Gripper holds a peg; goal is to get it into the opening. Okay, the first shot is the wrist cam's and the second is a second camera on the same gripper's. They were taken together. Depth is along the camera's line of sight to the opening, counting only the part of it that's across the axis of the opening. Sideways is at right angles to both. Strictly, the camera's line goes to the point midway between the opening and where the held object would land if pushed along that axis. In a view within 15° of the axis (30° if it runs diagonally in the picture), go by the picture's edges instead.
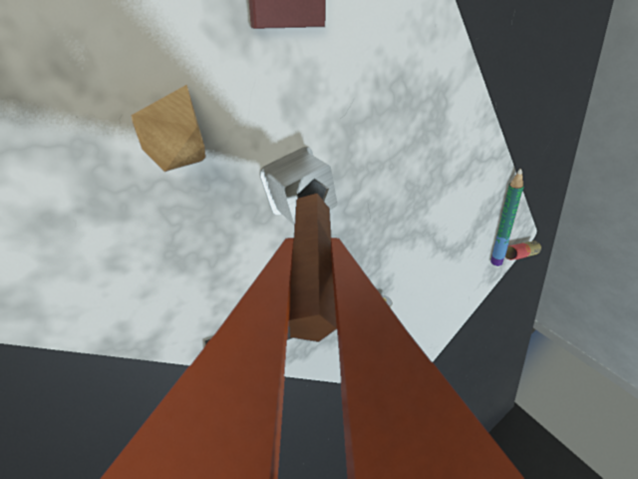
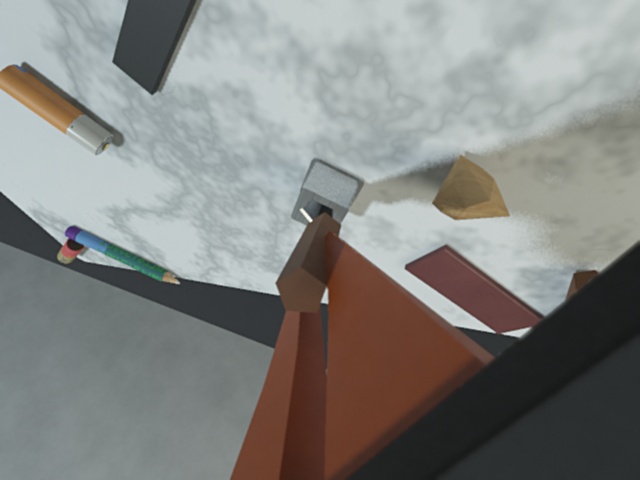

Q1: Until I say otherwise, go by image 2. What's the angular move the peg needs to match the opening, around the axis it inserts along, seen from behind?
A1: 10.9 degrees counterclockwise

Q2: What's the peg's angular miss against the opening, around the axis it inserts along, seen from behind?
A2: 10.9 degrees clockwise

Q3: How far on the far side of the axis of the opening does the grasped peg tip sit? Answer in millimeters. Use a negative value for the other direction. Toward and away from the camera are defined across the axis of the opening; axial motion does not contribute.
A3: -7.1

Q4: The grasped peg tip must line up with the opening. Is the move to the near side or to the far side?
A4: Far side

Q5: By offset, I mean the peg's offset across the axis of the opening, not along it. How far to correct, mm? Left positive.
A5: 5.1 mm

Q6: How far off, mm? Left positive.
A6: -5.1 mm

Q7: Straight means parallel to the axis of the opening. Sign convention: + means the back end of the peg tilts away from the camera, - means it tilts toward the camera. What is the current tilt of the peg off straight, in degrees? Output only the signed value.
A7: -32.9

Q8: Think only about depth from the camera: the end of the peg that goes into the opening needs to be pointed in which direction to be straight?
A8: Toward the camera
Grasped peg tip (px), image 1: (311, 208)
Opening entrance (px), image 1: (312, 197)
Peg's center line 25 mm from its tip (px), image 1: (311, 254)
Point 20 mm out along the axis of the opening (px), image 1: (340, 218)
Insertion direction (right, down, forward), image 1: [-0.54, -0.48, 0.69]
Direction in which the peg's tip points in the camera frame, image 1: [-0.01, -0.68, 0.73]
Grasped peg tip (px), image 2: (324, 229)
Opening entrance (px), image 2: (318, 213)
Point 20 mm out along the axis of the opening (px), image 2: (302, 248)
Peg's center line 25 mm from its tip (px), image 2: (316, 252)
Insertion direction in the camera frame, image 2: [0.32, -0.74, 0.59]
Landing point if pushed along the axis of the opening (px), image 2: (333, 209)
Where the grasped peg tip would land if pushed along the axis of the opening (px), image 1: (295, 195)

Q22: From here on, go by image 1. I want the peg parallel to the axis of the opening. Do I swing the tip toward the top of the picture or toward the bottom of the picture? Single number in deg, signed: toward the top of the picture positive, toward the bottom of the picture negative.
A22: -28.5
